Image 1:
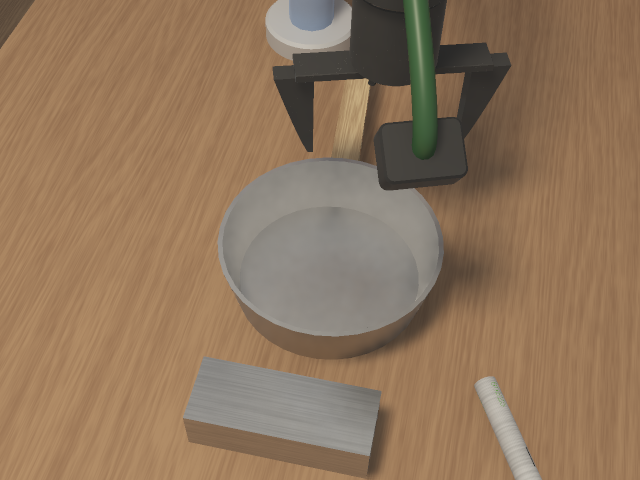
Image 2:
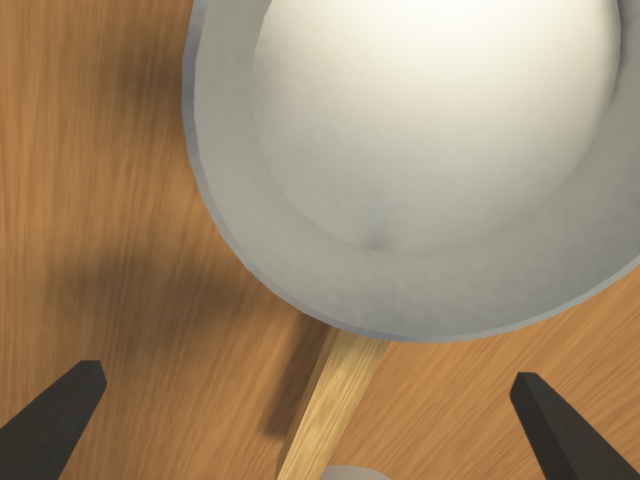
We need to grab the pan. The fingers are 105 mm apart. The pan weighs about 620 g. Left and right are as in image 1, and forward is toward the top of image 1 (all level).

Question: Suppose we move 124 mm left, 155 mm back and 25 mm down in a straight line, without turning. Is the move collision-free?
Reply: Yes.
